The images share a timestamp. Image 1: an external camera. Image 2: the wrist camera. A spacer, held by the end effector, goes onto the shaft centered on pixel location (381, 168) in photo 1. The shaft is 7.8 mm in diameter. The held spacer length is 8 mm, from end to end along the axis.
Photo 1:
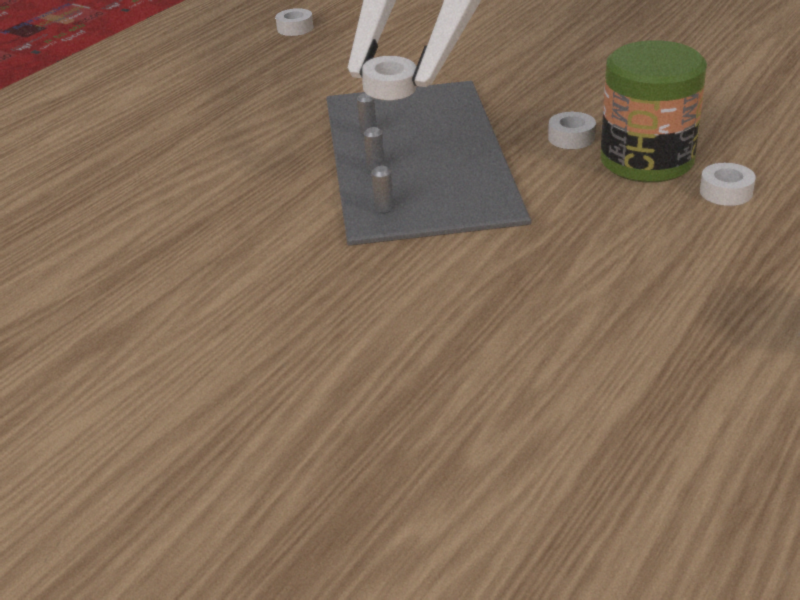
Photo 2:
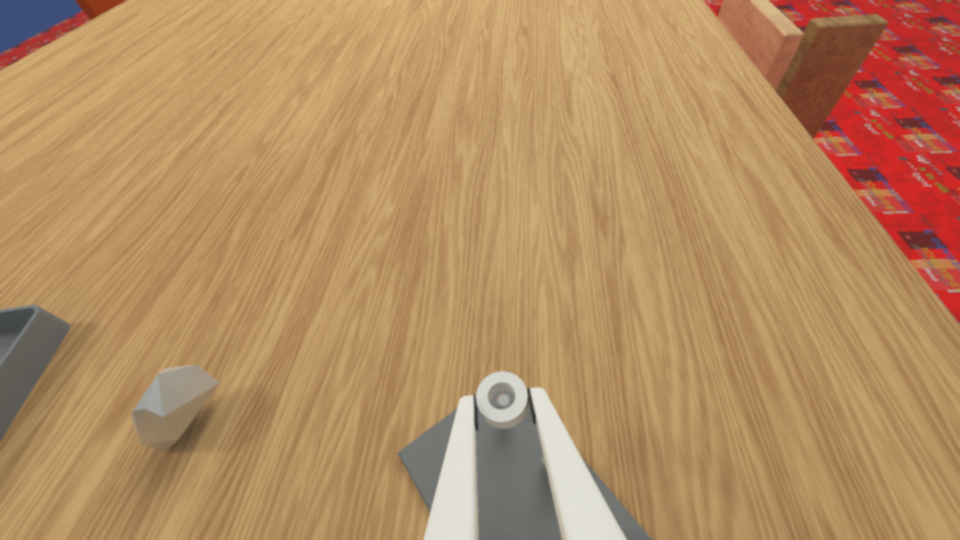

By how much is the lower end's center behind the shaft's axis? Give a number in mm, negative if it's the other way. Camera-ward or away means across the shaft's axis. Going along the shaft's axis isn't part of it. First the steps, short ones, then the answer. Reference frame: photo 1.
Photo 1: lower end at (389, 87), shaft at (381, 168)
Photo 2: lower end at (503, 403), shaft at (503, 400)
Let g be the gap along the axis, d the offset away from photo 1's camera, and s the offset to the right in photo 1
s ≈ 5.6 mm
In photo 1 it looks 30.6 mm out along the axis: 0.87 g + 0.49 d = 30.6
In photo 2 it looks -1.3 mm out along the axis: 0.35 g - 0.83 d - 0.43 s = -1.3
Solving: g = 29.0 mm, d = 10.9 mm
Final answer: 10.9
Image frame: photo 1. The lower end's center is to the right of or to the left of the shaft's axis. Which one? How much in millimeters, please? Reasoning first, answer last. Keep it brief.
Lower end at (389, 87), shaft at (381, 168)
Gap along the axis ≈ 29.0 mm
Pushed straight on, it lands at (394, 154)
Its miss has a component of 14.2 px to the right
Scale that way ≈ 2.53 px/mm
Offset = 14.2 / 2.53 = 5.6 mm
Final answer: 5.6 mm right
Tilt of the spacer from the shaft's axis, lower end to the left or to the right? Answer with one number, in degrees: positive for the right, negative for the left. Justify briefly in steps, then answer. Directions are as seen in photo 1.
Lower end at (389, 87)
10 mm back along its center line: (389, 63)
If it were straight, that would be at (387, 63)
The difference has a component of 1.4 px to the right
At about 2.65 px/mm, that's 1.4 / 2.65 = 0.5 mm
Its upper end leans asin(0.5 / 10) = 3° that way, so its lower end points to the left
Final answer: -3
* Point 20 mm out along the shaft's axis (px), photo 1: (377, 122)
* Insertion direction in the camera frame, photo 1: [0.06, 0.80, 0.59]
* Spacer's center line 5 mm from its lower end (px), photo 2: (502, 398)
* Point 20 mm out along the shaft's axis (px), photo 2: (501, 383)
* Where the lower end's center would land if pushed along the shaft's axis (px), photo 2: (506, 425)
